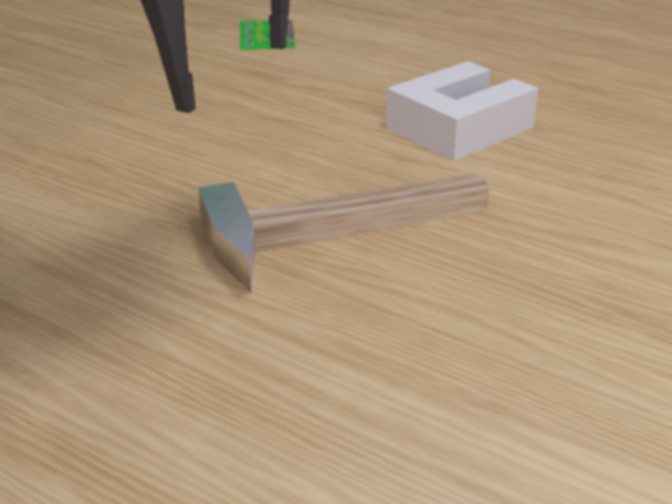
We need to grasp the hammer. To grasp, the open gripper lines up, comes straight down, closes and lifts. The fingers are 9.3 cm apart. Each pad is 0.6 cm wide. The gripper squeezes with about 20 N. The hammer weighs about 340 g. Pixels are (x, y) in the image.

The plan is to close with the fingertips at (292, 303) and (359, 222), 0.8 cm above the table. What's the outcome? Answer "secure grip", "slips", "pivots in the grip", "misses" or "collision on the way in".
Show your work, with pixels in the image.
Way in: a finger hits the hammer at (362, 210).
Answer: collision on the way in
